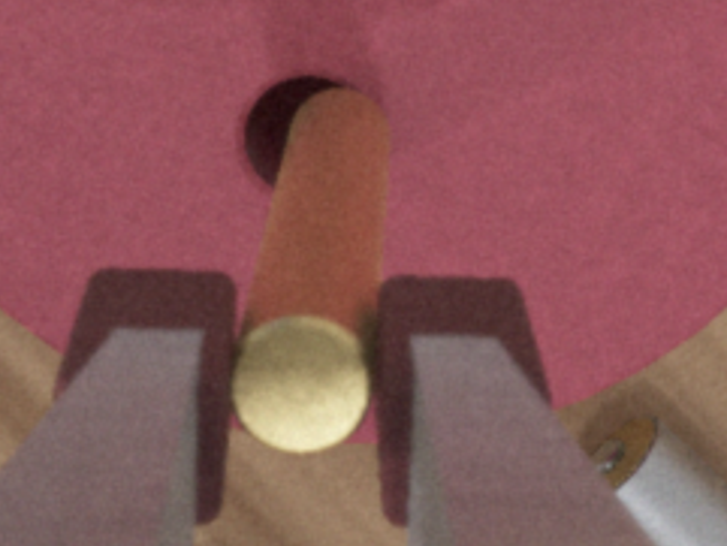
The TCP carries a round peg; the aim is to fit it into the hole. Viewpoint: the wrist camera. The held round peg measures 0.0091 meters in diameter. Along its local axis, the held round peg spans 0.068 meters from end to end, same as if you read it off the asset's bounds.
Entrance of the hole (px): x=307, y=139
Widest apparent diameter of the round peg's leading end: 91 px
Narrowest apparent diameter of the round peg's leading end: 87 px
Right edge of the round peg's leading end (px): x=385, y=135
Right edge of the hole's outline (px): x=371, y=137
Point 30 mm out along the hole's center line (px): x=306, y=228
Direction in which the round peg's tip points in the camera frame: [-0.08, -0.24, 0.97]
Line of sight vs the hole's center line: 13.5°
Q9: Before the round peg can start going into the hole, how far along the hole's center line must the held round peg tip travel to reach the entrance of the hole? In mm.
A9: Unclear from nearly end-on: roughly 0 to 17 mm. A side view would help.
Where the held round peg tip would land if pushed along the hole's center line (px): x=340, y=132
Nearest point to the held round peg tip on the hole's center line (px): x=307, y=143
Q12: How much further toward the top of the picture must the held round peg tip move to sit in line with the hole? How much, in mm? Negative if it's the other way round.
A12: -0.6
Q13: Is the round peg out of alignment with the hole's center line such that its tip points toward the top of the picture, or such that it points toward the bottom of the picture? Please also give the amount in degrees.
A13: 0.4° down
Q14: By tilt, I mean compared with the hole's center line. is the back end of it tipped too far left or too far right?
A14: left
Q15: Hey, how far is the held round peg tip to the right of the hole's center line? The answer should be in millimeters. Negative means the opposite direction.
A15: 3.0
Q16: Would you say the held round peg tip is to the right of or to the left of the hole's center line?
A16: Right
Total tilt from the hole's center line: 2.7°
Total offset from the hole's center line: 3.0 mm
